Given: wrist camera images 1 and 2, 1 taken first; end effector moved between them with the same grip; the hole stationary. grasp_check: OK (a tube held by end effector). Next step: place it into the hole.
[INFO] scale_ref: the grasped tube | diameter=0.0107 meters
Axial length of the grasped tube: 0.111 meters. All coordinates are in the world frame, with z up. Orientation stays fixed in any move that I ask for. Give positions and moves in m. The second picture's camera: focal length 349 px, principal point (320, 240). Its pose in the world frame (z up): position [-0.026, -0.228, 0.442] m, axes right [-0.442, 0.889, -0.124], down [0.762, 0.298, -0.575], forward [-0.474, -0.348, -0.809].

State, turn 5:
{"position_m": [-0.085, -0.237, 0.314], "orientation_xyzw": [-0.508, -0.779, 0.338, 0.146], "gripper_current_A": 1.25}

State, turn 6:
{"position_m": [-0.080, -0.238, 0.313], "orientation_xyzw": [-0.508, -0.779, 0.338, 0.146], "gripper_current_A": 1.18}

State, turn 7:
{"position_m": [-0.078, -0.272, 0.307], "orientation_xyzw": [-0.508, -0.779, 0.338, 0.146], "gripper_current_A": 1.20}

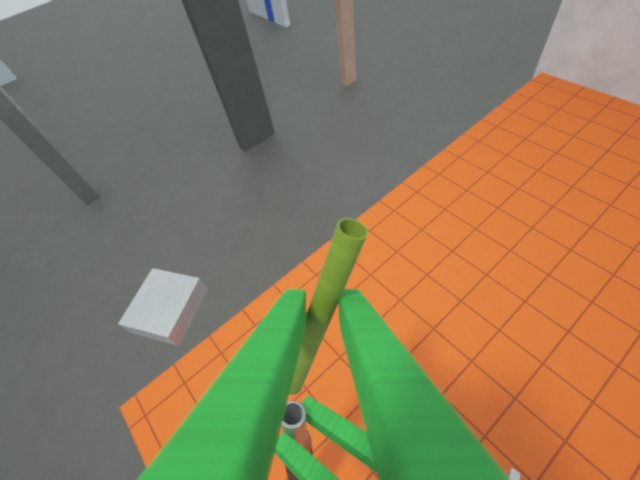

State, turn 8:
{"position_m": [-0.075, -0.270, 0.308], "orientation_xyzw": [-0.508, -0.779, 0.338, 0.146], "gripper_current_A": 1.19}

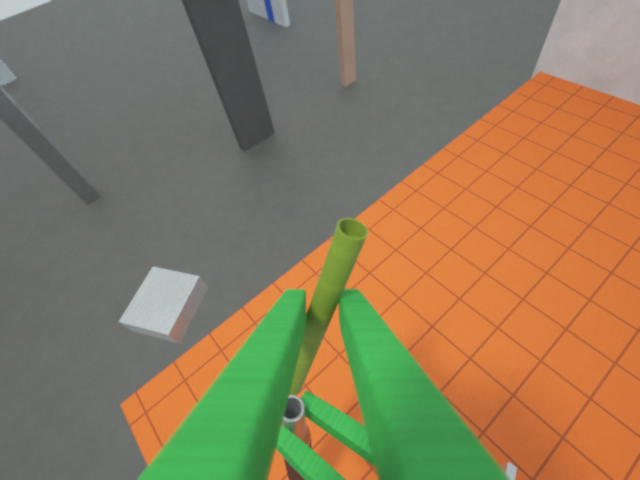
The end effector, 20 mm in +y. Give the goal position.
[-0.075, -0.250, 0.308]
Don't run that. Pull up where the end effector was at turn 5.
[-0.085, -0.237, 0.314]
